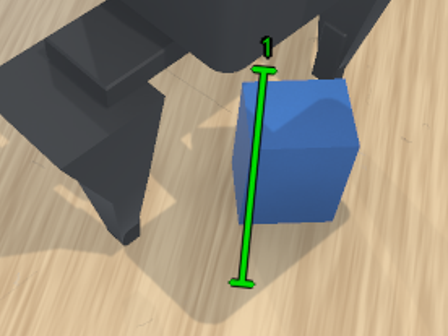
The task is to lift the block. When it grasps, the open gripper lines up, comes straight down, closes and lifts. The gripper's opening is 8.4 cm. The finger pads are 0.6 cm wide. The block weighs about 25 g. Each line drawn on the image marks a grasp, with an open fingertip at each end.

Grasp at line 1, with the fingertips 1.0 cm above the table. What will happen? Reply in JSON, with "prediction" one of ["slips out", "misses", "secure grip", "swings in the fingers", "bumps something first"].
{"prediction": "secure grip"}
